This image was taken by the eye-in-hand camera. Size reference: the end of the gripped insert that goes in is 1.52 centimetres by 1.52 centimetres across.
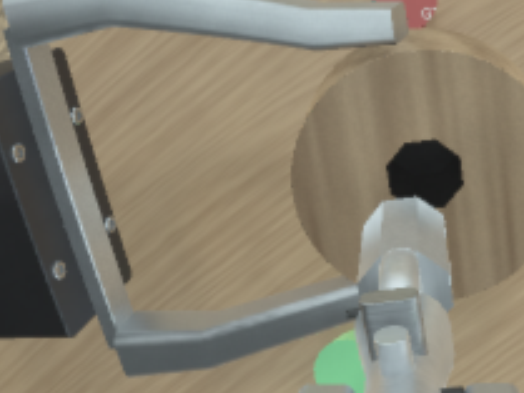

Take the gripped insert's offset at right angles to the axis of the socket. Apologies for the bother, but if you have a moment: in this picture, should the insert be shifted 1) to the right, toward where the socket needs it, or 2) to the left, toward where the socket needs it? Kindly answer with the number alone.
1

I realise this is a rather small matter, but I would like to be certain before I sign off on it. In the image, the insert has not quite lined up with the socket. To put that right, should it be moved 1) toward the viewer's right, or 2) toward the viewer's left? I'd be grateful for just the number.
1

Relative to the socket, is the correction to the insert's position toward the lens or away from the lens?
Toward the lens
